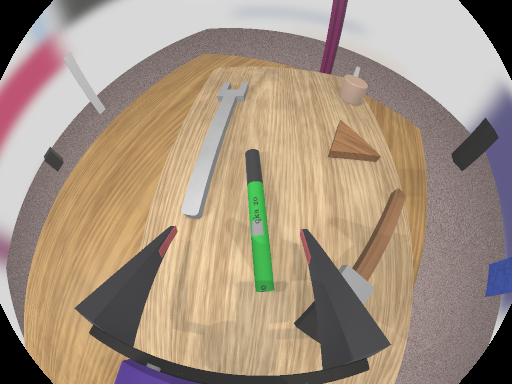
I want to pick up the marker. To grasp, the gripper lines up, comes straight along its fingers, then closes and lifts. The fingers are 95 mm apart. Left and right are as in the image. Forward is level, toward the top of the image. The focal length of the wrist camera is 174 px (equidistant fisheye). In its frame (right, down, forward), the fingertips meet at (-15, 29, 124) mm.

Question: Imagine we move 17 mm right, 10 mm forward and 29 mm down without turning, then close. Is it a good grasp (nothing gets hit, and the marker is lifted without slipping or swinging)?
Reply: Yes.

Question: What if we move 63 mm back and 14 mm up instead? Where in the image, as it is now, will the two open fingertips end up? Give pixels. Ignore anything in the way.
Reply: (162, 311) and (308, 322)

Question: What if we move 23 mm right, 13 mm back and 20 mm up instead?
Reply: (192, 243) and (342, 242)
